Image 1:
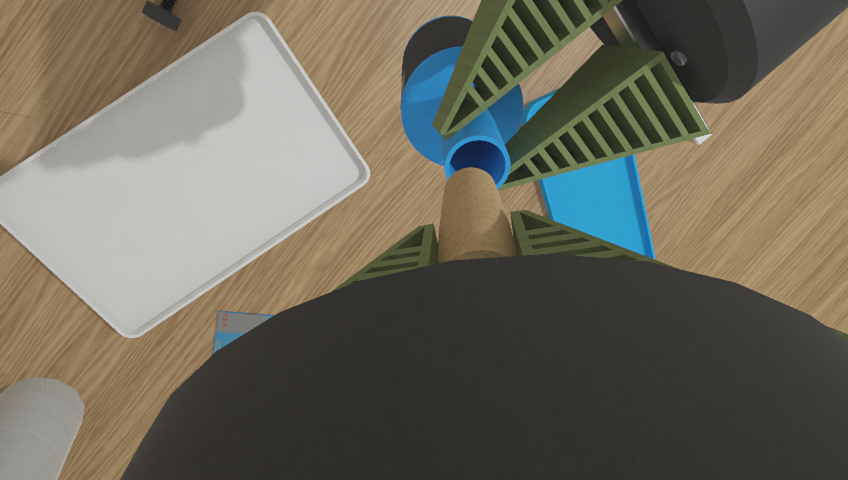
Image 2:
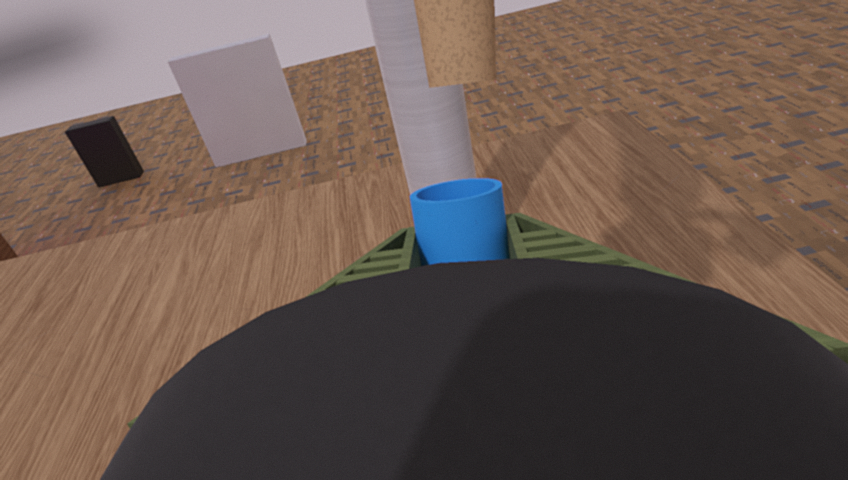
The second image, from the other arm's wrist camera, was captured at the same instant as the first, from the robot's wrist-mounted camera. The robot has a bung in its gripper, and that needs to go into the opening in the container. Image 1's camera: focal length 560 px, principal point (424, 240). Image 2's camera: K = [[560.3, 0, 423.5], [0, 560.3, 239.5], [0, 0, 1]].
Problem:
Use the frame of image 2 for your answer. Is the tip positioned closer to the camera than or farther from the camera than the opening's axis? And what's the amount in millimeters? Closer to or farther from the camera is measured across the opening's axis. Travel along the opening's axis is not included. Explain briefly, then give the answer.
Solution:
Image 2: tip at (462, 83), opening at (455, 189)
Image 1: tip at (470, 191), opening at (477, 167)
Let g be the gap along the axis, d the offset away from image 2's camera, and s the offset to the right in image 2
s ≈ 4.3 mm
In image 2 it looks 20.4 mm out along the axis: 0.97 g + 0.22 d = 20.4
In image 1 it looks -3.4 mm across the axis (right is positive): -0.92 d - 0.4 s = -3.4
Solving: g = 20.6 mm, d = 1.8 mm
Answer: farther, 1.8 mm

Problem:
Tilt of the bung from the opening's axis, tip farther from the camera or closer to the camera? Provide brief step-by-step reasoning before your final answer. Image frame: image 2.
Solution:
If it were straight, the bung would be seen about 87° from end-on
It's seen about 90° from end-on
Its back end leans 90 - 87 = 3° farther from the camera, so its tip points closer to the camera
Answer: closer
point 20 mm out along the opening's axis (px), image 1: (485, 197)
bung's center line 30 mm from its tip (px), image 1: (476, 254)
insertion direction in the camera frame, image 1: [-0.03, -0.51, 0.86]
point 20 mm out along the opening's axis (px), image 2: (441, 90)
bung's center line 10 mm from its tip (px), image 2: (457, 29)
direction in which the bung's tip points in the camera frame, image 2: [0.12, 0.96, 0.26]
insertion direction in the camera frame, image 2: [0.15, 0.94, 0.30]
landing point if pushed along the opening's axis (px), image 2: (475, 184)
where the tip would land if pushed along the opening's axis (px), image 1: (463, 160)

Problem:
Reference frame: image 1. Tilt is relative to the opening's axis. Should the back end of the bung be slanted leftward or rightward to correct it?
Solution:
It should be slanted rightward.

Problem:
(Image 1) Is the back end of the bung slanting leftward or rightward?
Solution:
It slants leftward.
